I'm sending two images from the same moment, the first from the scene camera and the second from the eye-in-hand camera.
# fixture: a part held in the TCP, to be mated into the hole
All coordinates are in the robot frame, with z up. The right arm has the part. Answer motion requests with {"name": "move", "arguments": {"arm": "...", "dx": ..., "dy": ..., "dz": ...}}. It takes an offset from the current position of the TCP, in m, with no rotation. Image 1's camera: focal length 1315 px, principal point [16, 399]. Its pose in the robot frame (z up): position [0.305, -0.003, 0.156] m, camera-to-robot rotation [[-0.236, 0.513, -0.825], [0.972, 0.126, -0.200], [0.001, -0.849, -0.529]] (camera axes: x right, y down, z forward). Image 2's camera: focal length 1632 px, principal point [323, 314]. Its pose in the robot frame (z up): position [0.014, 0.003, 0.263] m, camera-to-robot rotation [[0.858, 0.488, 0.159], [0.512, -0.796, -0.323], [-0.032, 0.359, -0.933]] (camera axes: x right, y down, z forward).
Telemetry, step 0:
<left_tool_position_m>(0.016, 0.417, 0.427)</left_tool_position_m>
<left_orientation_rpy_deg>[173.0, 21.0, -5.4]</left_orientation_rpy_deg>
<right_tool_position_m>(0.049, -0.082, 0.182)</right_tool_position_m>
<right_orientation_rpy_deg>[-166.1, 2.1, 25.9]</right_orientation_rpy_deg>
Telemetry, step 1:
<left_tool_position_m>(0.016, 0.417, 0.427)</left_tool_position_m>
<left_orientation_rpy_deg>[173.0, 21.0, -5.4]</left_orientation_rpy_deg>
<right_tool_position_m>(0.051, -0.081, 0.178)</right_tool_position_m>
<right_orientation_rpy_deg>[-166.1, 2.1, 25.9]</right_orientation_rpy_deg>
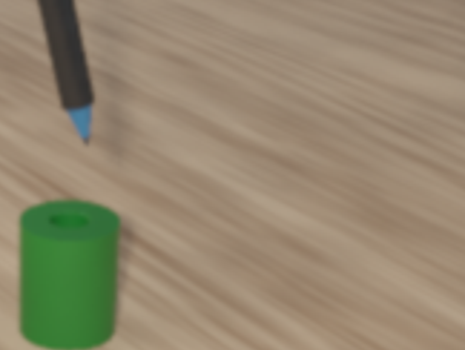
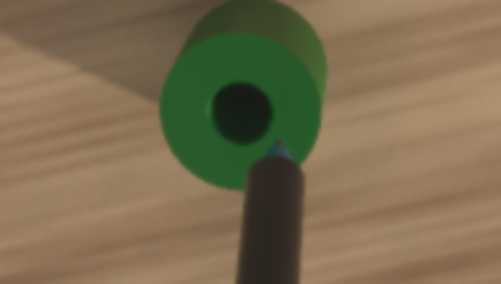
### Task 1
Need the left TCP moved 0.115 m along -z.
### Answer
{"name": "move", "arguments": {"arm": "left", "dx": 0.000, "dy": 0.000, "dz": -0.115}}
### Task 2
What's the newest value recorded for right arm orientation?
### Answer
[-166.1, 2.1, 25.9]
